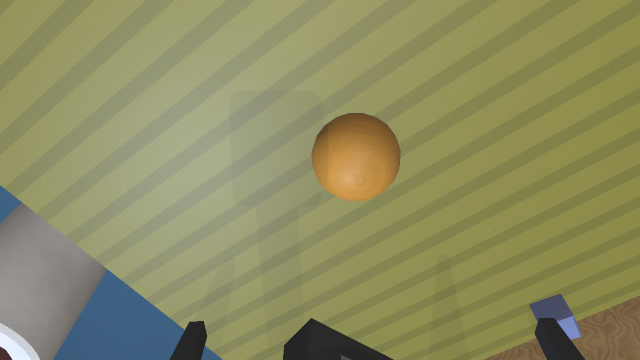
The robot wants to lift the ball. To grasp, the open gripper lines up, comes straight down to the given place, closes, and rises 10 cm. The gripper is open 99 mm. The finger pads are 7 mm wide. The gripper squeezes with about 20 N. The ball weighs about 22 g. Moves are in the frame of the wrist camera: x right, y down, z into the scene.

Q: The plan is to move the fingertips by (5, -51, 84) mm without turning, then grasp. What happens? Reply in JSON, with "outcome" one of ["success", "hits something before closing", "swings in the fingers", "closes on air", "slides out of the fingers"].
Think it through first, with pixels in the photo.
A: Open fingertips: (258, 167) and (463, 163)
Their height above the table: 15 mm
Way in: clear.
The fingers overlap it by 25 mm from their tips.
Width at the pads: 40 mm
Once gripped, the pads press on it about 20° from head-on.
Weight: about 22 g
Center of mass: (355, 157), 7 mm horizontally from the middle of where it's gripped
The pads can hold that.
Answer: {"outcome": "success"}
